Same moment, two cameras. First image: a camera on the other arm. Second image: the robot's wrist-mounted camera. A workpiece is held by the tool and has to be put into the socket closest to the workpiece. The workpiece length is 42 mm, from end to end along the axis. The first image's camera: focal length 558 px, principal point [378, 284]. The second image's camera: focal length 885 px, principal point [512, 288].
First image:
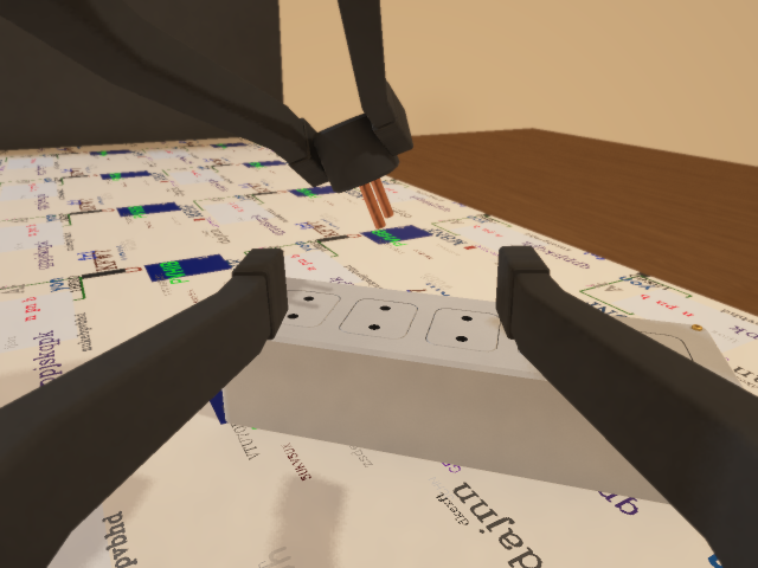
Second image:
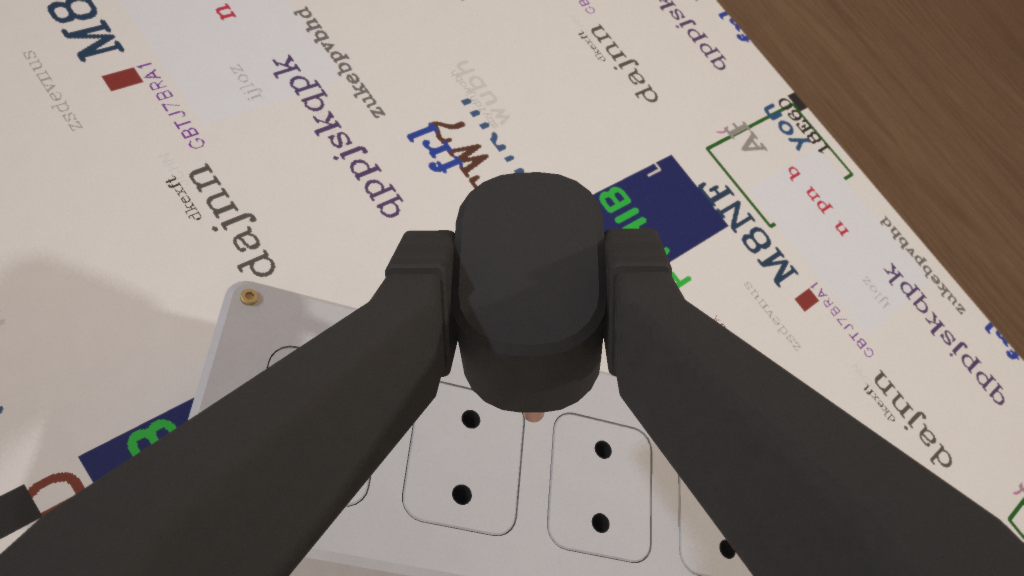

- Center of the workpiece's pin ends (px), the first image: [385, 222]
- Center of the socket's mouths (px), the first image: [380, 317]
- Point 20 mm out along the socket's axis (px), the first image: [380, 274]
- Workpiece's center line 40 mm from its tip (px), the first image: [348, 127]
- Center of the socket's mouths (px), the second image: [466, 456]
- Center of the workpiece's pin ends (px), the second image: [533, 370]
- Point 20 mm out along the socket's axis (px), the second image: [495, 428]
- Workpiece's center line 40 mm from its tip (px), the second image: [529, 261]
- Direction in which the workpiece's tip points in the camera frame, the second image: [0.04, 0.54, 0.84]
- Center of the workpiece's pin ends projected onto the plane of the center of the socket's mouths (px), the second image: [470, 434]
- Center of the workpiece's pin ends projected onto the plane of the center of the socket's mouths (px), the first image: [383, 312]
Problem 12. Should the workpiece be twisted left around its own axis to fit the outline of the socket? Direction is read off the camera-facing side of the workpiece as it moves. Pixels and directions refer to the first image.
Yes
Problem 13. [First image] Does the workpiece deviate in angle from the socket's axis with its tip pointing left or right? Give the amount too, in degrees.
Right, 23°
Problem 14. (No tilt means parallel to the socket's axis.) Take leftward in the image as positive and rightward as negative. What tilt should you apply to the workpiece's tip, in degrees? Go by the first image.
23°
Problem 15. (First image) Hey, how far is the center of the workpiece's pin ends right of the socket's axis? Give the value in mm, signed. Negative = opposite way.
2
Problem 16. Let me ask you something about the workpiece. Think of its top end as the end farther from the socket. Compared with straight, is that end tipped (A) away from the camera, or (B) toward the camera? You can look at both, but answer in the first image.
A
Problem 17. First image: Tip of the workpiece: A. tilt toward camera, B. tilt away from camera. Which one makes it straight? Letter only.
B
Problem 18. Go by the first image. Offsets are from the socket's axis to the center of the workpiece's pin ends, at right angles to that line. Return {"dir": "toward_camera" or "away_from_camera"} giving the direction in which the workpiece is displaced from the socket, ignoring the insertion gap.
{"dir": "away_from_camera"}
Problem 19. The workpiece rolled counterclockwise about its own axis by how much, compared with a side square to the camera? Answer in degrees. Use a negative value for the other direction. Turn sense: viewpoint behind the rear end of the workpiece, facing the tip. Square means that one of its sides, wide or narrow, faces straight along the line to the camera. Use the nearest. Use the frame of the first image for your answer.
-15
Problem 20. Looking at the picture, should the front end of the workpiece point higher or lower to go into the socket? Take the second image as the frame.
higher
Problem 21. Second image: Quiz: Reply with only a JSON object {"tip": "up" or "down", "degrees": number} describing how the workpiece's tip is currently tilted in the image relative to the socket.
{"tip": "down", "degrees": 3}
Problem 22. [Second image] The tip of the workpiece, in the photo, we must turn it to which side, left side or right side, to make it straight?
left
